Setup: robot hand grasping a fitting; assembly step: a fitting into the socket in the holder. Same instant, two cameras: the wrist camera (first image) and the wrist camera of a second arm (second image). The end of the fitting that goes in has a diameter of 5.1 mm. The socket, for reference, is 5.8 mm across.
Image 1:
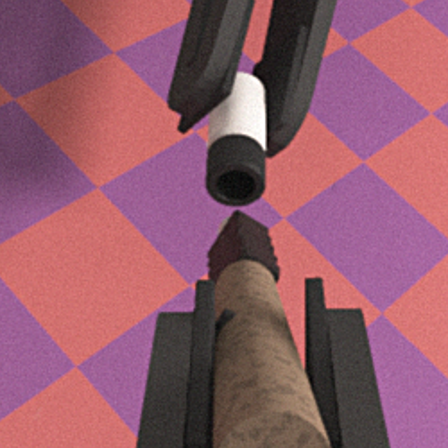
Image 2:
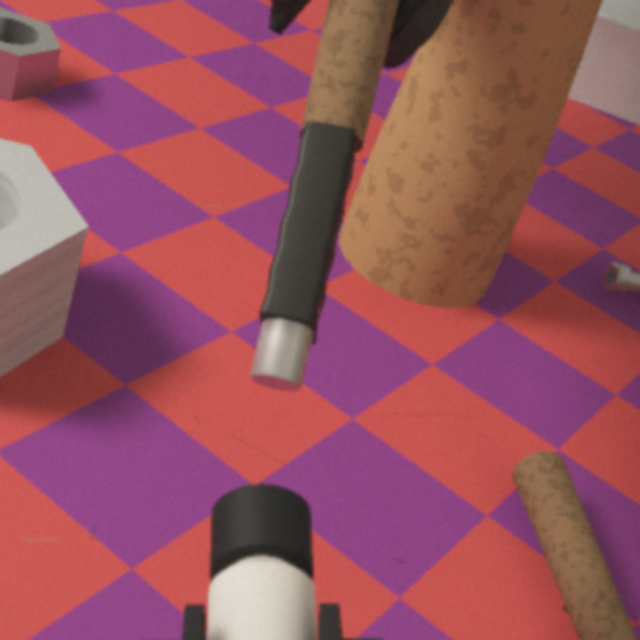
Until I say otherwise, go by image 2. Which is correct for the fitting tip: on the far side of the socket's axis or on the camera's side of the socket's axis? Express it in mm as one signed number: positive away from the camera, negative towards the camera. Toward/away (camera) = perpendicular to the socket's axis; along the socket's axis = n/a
-2.7

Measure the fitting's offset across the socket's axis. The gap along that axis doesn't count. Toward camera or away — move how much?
2.7 mm away from the camera.

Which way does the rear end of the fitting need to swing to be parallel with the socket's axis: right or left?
left

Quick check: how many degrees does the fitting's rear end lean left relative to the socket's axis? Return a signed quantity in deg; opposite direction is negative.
-14

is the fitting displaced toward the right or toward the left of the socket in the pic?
toward the right

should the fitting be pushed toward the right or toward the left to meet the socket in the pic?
toward the left

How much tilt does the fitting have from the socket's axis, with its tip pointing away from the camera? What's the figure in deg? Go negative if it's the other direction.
27

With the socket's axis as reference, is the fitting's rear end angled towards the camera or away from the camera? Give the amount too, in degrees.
27° towards

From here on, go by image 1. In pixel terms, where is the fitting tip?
(236, 232)

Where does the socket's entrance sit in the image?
(235, 185)

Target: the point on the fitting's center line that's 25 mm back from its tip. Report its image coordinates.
(245, 287)

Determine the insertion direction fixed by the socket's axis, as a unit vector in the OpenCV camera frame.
[-0.01, -0.55, 0.84]

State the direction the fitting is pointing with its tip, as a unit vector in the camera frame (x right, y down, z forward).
[-0.07, -0.05, 1.00]

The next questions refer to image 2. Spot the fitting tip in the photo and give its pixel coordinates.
(275, 383)

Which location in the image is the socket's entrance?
(261, 511)

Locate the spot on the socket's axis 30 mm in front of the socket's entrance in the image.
(258, 281)

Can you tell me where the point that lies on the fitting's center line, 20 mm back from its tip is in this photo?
(319, 193)

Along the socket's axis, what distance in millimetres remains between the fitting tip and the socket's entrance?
12.9 mm

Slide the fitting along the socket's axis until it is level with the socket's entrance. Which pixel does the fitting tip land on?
(277, 492)

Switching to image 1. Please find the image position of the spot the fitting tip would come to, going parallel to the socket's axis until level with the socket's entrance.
(237, 169)

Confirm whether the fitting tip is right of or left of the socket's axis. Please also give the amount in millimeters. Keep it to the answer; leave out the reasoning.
0.2 mm right

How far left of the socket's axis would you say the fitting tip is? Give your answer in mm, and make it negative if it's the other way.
-0.2

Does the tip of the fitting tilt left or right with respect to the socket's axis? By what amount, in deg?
2° left

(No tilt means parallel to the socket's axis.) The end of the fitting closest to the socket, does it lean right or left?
It leans left.
